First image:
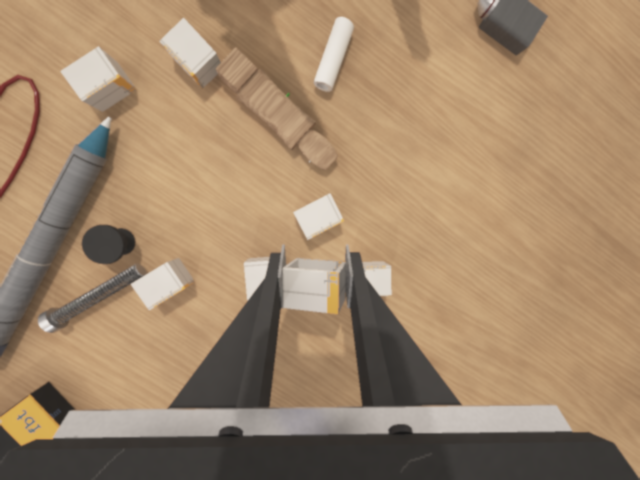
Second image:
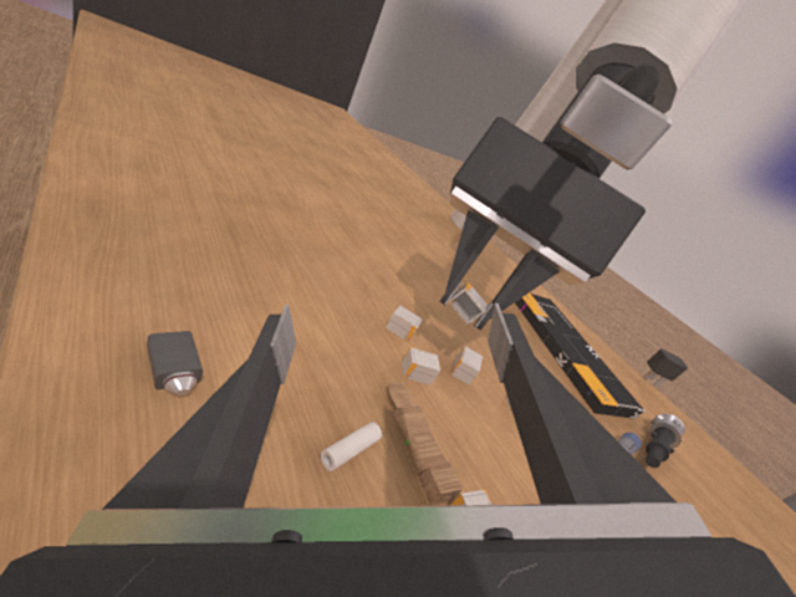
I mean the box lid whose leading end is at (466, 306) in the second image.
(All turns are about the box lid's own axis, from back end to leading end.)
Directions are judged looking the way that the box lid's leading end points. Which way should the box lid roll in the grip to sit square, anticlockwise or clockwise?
clockwise
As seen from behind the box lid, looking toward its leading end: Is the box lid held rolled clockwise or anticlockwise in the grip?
anticlockwise
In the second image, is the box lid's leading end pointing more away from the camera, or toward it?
toward
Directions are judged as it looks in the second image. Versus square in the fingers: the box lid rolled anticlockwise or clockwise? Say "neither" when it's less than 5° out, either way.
clockwise
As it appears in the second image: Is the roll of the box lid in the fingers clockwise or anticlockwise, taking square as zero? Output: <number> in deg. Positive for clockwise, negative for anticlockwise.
16
